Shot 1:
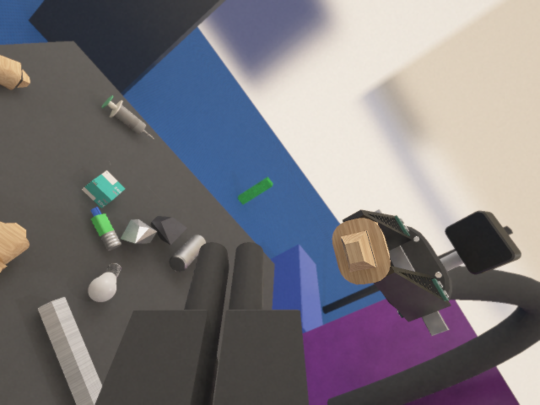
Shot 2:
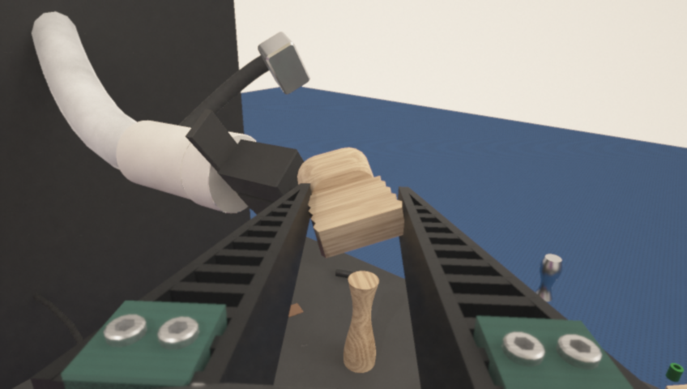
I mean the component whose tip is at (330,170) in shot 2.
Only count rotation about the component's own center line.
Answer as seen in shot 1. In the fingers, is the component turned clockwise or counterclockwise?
Clockwise
